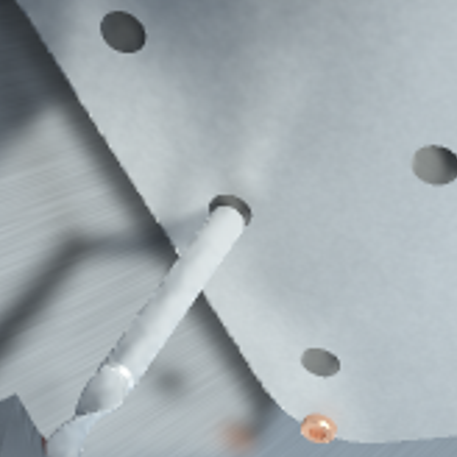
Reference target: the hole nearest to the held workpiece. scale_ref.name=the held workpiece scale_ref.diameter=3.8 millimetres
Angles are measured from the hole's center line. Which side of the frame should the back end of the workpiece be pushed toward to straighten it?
Right
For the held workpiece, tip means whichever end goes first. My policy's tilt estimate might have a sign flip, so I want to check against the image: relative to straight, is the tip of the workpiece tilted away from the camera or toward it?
The tip is tilted away from the camera.
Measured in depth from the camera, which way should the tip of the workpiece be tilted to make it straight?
Toward the camera
